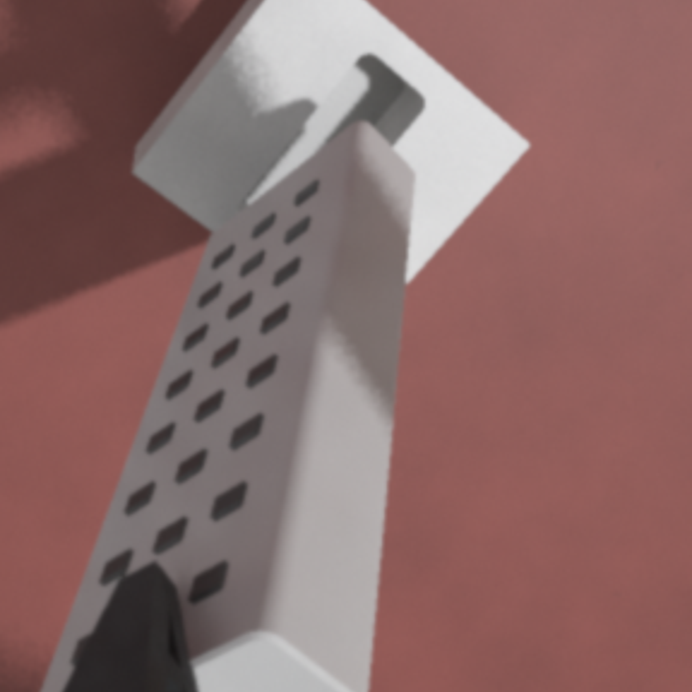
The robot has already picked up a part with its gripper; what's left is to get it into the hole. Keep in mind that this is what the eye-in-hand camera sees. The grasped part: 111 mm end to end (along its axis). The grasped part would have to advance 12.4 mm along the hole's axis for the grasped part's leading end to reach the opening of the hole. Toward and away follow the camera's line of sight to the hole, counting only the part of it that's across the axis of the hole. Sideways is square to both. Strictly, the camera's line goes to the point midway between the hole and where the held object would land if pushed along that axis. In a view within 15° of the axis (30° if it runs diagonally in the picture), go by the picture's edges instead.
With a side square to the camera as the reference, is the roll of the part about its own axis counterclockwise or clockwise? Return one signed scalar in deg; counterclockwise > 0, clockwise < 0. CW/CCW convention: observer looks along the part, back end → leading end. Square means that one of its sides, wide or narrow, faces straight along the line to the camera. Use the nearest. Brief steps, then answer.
Across its leading end, its midline runs from (281, 181) to (335, 235)
Square to the camera, that would run from (270, 199) to (347, 218)
So it's rolled about 35° clockwise
Final answer: -35
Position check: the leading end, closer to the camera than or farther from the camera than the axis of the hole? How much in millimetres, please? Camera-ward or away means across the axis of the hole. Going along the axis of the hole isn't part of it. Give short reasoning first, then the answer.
Leading end at (308, 208), hole at (329, 159)
Gap along the axis ≈ 12.4 mm
Pushed straight in, it lands at (301, 191)
Its miss has a component of 16.6 px farther from the camera
Scale that way ≈ 4.77 px/mm
Offset = 16.6 / 4.77 = 3.5 mm
Final answer: 3.5 mm farther
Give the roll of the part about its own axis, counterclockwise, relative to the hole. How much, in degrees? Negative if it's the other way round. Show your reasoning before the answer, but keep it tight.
Across its leading end, its midline runs from (281, 181) to (335, 235)
Matched to the hole, that would run from (278, 184) to (338, 232)
So it's rolled about 7° clockwise
Final answer: -7
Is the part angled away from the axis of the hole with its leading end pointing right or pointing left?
right
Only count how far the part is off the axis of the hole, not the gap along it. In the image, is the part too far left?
Yes
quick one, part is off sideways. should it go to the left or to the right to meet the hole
to the right
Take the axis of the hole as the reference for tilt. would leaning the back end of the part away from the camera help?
no
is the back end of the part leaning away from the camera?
yes
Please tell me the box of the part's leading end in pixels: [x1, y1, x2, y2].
[208, 118, 417, 288]
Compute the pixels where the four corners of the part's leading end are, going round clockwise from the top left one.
(208, 238), (362, 118), (417, 176), (261, 288)
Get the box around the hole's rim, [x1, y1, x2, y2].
[230, 47, 431, 263]
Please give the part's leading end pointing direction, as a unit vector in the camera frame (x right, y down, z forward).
[0.15, -0.60, 0.78]
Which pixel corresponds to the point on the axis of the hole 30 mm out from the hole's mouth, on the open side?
(352, 200)
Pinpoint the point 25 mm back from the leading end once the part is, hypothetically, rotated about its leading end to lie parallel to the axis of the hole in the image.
(325, 250)
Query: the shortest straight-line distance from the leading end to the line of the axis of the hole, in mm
8.6
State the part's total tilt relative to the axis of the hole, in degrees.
20
